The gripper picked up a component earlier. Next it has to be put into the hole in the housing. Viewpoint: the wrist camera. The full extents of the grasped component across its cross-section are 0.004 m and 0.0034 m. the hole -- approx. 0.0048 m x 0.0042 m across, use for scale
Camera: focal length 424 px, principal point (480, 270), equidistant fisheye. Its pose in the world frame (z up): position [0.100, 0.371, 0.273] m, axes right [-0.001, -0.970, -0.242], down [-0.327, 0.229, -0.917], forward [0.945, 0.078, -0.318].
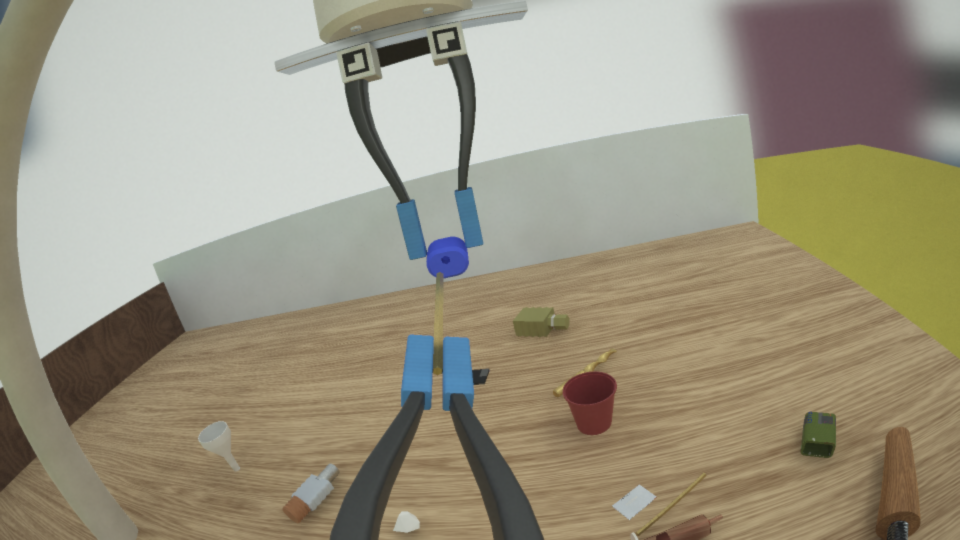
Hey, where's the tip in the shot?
(439, 275)
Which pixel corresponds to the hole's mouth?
(445, 260)
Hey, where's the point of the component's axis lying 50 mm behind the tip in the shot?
(438, 331)
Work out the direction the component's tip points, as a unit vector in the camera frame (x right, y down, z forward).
[-0.07, -0.42, 0.91]
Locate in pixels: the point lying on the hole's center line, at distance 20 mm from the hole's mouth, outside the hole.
(445, 277)
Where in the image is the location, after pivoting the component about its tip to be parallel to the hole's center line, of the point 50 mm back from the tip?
(438, 331)
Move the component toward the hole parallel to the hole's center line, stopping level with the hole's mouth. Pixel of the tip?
(440, 266)
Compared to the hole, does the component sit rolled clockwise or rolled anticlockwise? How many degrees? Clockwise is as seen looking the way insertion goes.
Can't tell exactly from this view: probably between 39.0° clockwise and 7.0° clockwise. A closer look or another angle would help.
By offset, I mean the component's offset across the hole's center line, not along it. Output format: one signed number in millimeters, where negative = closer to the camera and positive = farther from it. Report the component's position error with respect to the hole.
3.4
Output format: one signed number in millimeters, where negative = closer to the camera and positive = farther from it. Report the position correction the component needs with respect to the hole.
-3.4
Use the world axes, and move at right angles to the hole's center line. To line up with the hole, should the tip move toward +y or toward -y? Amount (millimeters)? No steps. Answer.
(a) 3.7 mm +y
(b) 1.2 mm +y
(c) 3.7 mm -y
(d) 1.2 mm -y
c
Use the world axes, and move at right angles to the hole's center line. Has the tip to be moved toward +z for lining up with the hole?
Yes
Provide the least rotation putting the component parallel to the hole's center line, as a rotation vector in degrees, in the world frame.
[0, 0, 0]
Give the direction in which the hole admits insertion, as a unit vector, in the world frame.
[0.99, 0.05, 0.11]
